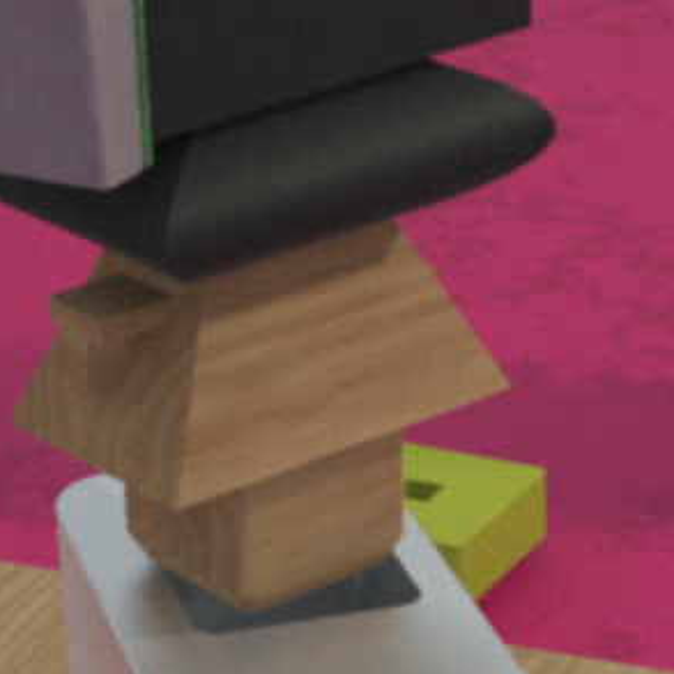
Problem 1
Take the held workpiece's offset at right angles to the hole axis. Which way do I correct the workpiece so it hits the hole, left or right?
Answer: right

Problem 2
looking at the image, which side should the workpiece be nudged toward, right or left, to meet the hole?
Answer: right

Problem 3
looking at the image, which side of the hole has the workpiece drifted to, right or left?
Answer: left

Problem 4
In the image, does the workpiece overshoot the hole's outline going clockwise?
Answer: No.

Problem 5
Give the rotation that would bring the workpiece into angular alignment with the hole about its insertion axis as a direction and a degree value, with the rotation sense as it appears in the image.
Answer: clockwise 24 deg

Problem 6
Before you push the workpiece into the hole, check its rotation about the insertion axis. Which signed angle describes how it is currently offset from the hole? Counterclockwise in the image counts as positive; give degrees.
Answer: +24°

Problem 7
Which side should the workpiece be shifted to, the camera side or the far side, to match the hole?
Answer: The camera side, 1.9 mm.
